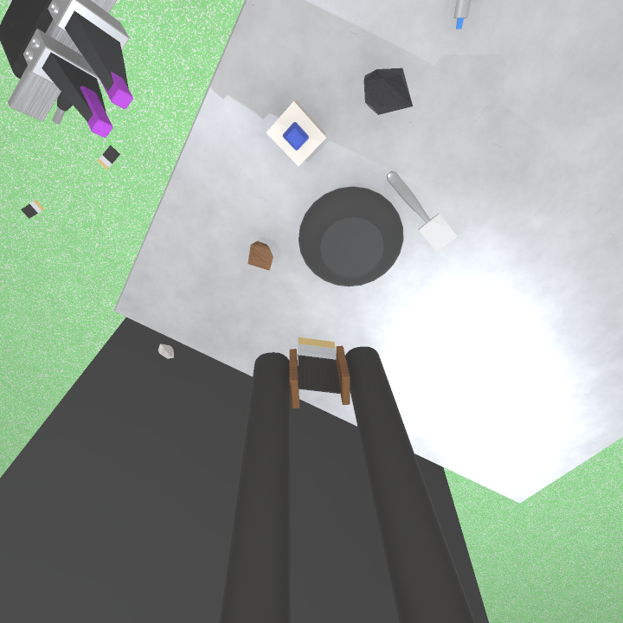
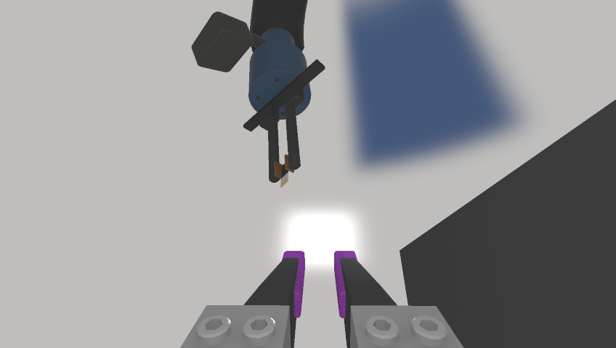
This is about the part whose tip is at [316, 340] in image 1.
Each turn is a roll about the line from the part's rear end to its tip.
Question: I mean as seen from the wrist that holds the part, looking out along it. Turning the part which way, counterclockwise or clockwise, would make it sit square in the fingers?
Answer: Counterclockwise
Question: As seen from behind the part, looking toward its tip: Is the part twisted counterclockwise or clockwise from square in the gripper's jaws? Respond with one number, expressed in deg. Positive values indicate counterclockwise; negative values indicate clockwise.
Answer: -12
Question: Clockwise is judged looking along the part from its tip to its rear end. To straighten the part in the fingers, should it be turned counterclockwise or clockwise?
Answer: Clockwise
